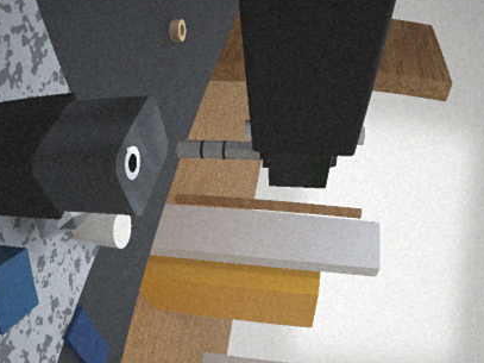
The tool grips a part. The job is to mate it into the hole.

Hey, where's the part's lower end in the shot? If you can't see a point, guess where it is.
[176, 148]
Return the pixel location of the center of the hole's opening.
[132, 162]
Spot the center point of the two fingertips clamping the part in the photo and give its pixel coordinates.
[297, 162]
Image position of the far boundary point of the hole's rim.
[136, 162]
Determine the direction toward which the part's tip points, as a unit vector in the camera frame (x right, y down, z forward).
[-1.00, -0.06, 0.00]
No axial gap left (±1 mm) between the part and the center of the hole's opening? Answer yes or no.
no
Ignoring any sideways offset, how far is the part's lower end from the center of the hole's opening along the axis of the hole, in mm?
16.0 mm
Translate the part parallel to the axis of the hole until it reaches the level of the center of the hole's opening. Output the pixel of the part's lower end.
[134, 148]
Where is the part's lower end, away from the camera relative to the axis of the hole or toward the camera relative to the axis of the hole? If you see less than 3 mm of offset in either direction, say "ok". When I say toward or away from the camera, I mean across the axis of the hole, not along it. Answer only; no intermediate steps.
ok
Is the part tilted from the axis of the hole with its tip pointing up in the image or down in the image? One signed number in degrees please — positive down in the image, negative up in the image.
1
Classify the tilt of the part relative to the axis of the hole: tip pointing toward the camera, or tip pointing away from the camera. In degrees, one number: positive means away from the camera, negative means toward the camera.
-5
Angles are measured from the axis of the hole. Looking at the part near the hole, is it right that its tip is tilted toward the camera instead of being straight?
Yes
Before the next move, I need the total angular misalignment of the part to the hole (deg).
5
